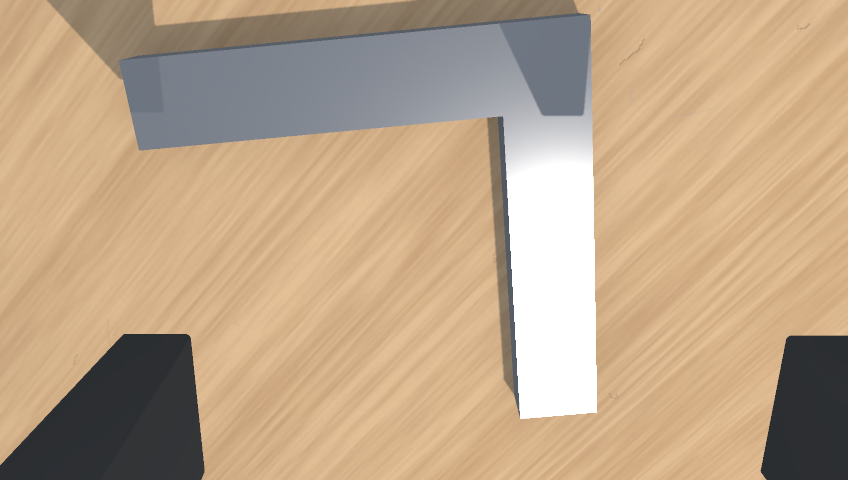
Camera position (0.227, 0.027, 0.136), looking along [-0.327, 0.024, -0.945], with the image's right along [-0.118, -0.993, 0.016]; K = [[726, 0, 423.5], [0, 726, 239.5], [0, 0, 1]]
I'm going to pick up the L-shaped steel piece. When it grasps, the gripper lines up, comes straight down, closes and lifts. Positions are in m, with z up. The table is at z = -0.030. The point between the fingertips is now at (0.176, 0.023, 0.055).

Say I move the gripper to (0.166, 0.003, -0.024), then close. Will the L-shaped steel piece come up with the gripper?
Yes.

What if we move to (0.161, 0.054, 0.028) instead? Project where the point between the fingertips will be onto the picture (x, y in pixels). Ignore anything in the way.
(302, 414)

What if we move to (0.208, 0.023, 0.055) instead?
(461, 160)

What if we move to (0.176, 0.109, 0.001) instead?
(37, 309)

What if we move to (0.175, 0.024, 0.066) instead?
(491, 462)

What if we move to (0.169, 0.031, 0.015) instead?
(425, 325)
